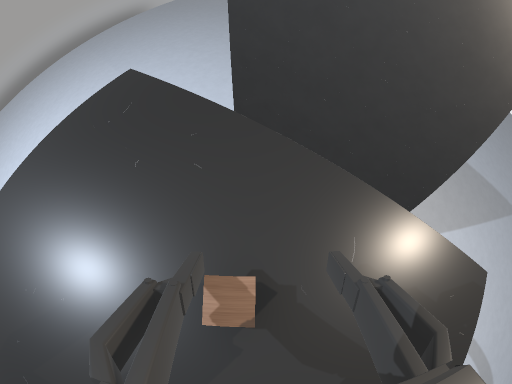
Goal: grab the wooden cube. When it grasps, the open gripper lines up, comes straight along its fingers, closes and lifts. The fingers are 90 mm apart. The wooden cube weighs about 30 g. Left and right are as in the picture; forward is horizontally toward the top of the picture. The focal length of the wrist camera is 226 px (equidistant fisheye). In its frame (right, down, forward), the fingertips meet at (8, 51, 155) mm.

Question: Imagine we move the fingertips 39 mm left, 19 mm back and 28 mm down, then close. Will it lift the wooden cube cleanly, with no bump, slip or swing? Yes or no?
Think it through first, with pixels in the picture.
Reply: Open fingertips: (164, 287) and (271, 292)
Their height above the table: 12 mm
Way in: clear.
The fingers overlap it by 36 mm from their tips.
Width at the pads: 36 mm
Once gripped, the pads press on it head-on.
Weight: about 30 g
Center of mass: (231, 302)
The pads can hold that.
Answer: Yes

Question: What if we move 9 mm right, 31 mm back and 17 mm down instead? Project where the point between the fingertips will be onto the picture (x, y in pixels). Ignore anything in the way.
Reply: (277, 306)

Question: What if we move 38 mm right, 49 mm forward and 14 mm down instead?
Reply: (307, 209)

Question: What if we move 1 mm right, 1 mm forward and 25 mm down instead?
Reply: (266, 267)

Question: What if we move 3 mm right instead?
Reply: (271, 263)
